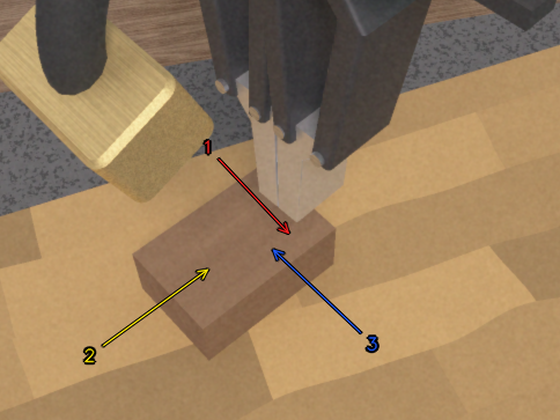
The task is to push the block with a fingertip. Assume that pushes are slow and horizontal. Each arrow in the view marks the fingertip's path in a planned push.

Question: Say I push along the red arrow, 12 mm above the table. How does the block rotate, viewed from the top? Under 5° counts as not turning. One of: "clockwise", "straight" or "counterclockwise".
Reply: clockwise
